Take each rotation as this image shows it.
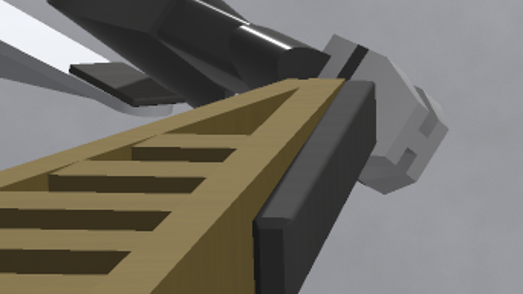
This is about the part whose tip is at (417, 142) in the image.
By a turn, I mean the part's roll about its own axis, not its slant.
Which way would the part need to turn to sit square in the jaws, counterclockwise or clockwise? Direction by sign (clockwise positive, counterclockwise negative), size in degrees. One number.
-31
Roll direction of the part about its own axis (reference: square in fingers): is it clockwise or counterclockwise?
clockwise
